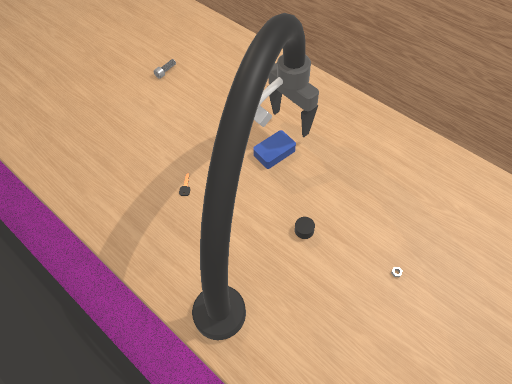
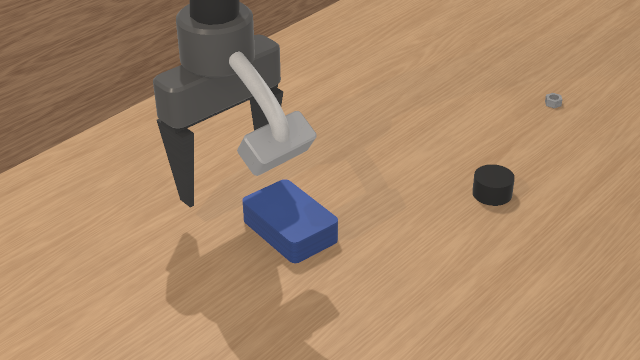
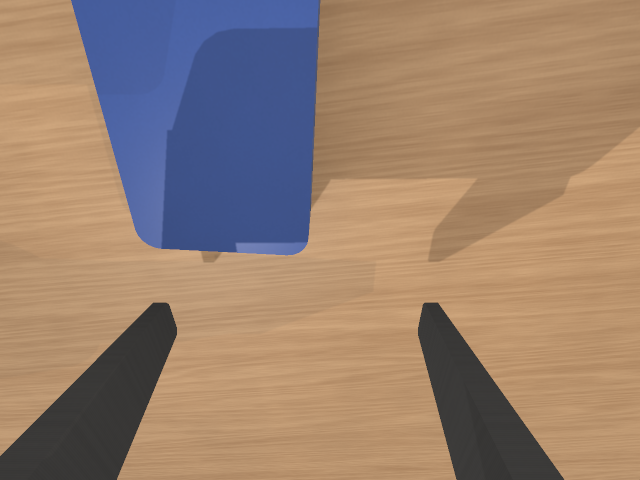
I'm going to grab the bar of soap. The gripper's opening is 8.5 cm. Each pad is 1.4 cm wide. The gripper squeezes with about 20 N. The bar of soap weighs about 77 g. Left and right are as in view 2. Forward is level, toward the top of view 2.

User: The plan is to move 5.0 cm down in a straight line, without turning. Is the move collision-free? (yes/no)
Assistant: no
